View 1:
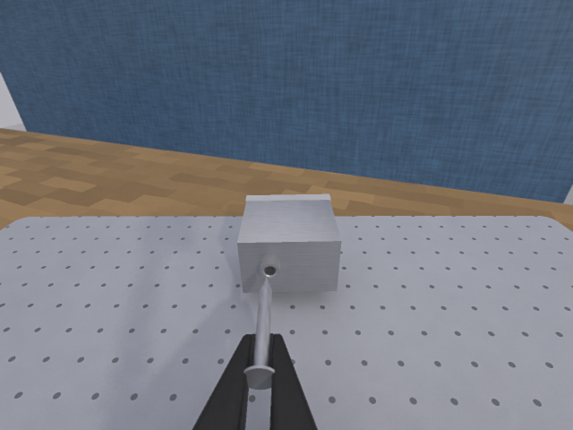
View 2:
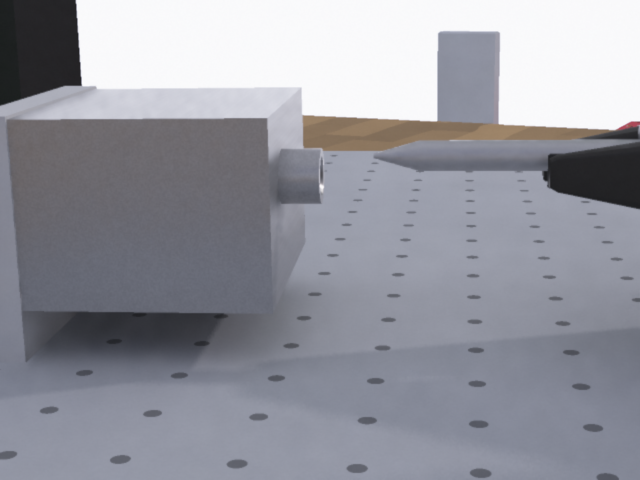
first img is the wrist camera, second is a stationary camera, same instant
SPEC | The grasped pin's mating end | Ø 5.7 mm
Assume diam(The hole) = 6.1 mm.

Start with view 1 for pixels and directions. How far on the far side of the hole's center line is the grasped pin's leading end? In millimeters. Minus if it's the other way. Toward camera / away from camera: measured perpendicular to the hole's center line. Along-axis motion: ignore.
-3.9

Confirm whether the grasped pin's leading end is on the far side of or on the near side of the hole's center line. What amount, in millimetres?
near side, 3.9 mm
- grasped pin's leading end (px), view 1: (266, 278)
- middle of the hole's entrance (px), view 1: (270, 271)
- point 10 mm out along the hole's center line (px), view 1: (269, 285)
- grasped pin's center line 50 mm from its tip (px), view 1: (259, 379)
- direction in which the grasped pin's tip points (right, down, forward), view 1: [-0.01, -0.50, 0.87]
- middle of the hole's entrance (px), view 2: (321, 176)
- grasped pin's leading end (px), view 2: (373, 155)
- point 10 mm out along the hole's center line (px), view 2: (374, 176)
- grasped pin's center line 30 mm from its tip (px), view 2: (536, 155)
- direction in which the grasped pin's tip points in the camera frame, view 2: [-1.00, 0.00, 0.10]
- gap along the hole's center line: 9.8 mm
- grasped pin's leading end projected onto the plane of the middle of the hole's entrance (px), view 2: (320, 156)
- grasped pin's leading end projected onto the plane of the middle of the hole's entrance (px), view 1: (267, 265)

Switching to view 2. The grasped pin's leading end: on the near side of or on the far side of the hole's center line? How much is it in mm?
near side, 1.7 mm

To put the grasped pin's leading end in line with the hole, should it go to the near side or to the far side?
far side

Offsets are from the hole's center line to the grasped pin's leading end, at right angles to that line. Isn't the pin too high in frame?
Yes

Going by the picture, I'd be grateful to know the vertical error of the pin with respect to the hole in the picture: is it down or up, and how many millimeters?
Up, 3.8 mm
